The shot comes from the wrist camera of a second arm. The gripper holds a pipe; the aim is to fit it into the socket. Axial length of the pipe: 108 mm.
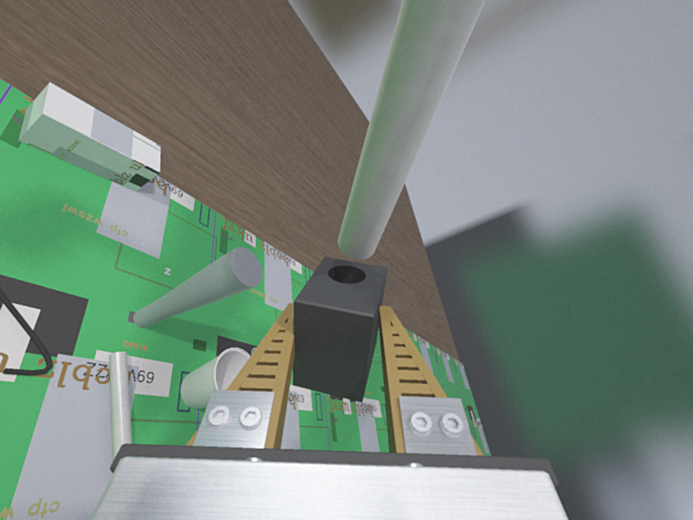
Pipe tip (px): (356, 243)
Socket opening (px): (346, 274)
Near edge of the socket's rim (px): (345, 283)
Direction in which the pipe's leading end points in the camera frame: [-0.16, 0.53, 0.83]
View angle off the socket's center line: 62 deg
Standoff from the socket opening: 12.3 mm
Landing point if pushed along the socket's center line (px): (353, 274)
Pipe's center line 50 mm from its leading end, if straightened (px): (372, 86)
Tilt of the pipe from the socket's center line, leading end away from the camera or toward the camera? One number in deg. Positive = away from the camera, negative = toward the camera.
31
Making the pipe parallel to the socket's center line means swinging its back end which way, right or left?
Left
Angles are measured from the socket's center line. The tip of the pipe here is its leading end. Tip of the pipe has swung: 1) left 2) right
1
